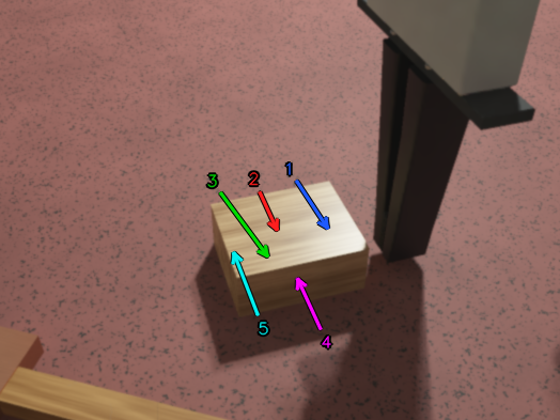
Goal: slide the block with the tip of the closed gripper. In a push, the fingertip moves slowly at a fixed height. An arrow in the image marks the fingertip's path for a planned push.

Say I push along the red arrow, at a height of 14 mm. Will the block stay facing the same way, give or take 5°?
Yes
